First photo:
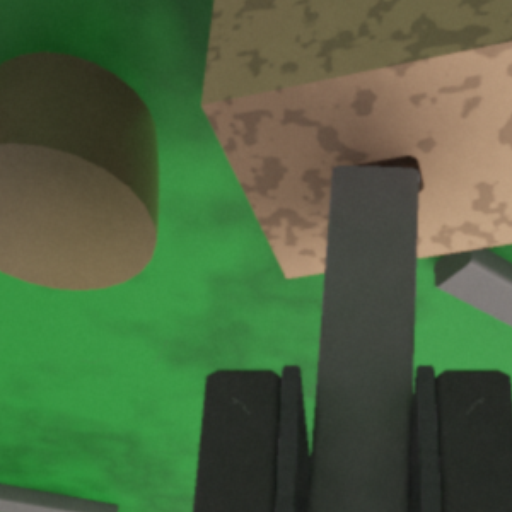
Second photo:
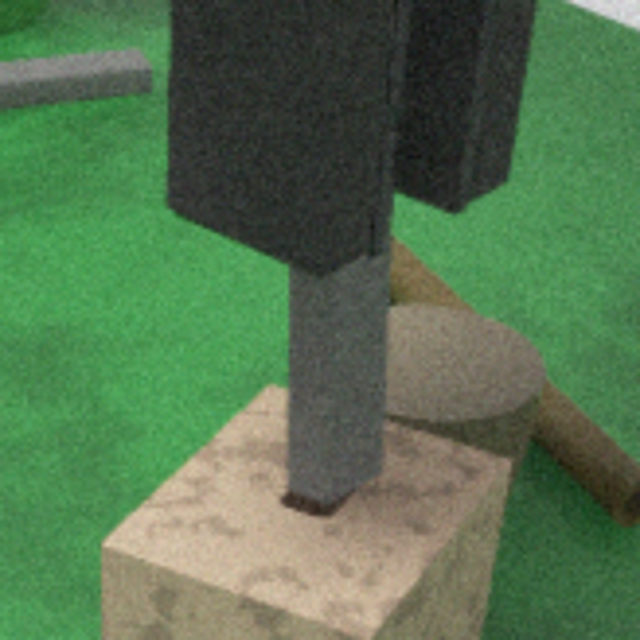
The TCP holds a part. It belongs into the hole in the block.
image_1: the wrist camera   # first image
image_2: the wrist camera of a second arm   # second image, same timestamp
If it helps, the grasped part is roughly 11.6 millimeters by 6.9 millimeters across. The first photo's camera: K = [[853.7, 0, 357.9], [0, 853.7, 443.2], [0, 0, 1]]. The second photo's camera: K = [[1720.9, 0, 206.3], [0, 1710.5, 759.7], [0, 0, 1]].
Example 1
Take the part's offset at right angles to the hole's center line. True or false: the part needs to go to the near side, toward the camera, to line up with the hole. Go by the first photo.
False
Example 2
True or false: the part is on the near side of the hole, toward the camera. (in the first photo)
True
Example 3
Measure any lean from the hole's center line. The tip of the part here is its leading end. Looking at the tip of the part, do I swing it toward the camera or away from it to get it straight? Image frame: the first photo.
Away
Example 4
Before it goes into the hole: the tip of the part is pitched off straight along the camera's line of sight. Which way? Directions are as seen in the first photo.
Toward the lens
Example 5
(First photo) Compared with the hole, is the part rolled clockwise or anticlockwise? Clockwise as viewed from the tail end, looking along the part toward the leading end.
clockwise
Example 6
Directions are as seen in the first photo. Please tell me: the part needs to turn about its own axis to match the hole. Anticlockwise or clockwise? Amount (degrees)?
14° anticlockwise
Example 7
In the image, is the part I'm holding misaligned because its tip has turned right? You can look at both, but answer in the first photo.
Yes
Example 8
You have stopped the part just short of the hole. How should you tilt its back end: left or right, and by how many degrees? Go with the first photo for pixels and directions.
Right, 3°
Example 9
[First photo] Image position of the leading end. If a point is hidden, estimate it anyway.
[375, 183]
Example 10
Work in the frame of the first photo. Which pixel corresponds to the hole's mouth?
[378, 181]
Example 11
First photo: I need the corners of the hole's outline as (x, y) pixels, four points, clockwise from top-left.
[329, 169], [416, 153], [425, 192], [343, 206]
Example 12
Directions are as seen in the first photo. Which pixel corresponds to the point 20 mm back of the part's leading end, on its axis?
[368, 314]
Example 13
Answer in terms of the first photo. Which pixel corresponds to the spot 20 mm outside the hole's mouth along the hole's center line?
[380, 298]
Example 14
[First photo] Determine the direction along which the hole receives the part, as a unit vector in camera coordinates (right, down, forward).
[0.00, -0.88, 0.47]
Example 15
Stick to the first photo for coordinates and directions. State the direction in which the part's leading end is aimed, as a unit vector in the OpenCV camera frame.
[0.05, -0.93, 0.35]
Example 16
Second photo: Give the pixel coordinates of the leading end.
[335, 479]
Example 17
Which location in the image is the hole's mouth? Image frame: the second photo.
[322, 489]
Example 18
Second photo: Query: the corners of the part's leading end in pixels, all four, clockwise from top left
[282, 487], [343, 455], [387, 470], [327, 504]
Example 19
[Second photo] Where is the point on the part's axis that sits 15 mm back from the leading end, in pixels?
[338, 362]
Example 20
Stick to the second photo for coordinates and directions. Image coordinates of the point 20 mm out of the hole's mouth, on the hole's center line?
[336, 342]
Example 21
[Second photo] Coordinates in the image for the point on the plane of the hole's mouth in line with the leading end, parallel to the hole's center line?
[334, 492]
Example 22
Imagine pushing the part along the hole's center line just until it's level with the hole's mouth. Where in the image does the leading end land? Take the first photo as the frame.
[375, 173]
